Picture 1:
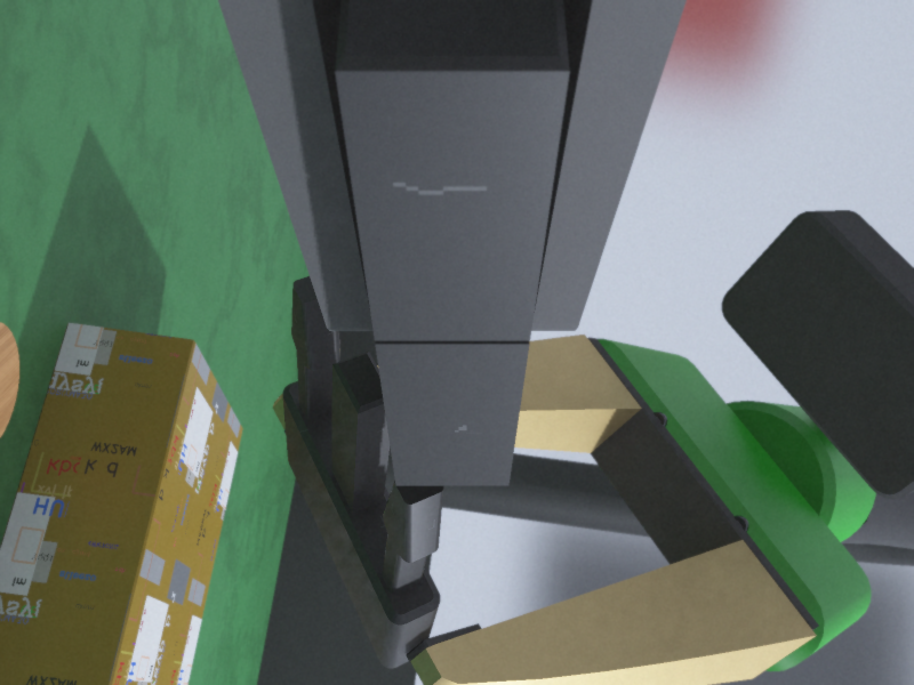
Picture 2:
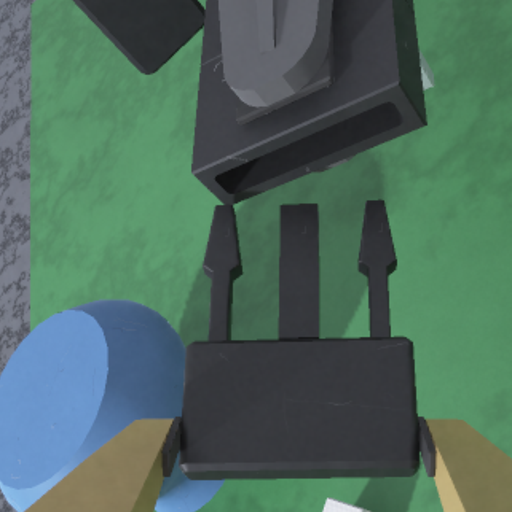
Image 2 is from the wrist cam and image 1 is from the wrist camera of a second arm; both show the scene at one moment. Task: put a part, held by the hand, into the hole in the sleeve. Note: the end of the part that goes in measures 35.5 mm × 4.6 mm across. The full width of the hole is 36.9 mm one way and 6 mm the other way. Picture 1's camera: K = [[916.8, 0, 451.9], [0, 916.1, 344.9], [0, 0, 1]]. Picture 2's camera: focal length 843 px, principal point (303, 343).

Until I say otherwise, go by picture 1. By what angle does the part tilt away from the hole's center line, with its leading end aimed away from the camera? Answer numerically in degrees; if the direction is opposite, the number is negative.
3.4
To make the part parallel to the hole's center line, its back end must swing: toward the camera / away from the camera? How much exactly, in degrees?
away, 3.4°
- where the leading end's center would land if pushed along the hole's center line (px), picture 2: (299, 196)
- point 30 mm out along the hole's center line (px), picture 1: (452, 423)
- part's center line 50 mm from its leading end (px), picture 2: (299, 464)
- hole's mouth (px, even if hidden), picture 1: (452, 311)
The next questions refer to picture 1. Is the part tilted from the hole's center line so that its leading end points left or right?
right
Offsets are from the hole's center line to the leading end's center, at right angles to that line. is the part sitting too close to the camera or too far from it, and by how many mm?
too close to the camera, 6.1 mm
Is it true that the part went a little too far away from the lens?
No
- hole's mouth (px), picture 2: (305, 151)
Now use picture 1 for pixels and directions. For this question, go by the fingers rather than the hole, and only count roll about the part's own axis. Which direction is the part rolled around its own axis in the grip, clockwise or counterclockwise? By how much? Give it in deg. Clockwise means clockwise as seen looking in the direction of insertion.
counterclockwise, 3.2°
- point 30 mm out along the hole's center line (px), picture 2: (306, 287)
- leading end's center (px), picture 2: (299, 209)
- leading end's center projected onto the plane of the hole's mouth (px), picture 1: (361, 366)
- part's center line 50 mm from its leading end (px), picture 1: (353, 545)
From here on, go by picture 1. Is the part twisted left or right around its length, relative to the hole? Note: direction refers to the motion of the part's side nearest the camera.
right
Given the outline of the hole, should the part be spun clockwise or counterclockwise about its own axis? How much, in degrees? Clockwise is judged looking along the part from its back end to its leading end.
counterclockwise, 27.2°
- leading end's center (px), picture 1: (363, 379)
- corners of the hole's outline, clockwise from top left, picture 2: (211, 177), (391, 99), (406, 122), (230, 196)
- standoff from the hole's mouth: 3.1 mm
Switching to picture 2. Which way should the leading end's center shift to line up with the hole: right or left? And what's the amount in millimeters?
right, 1.1 mm
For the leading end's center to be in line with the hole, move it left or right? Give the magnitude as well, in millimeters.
right, 1.1 mm
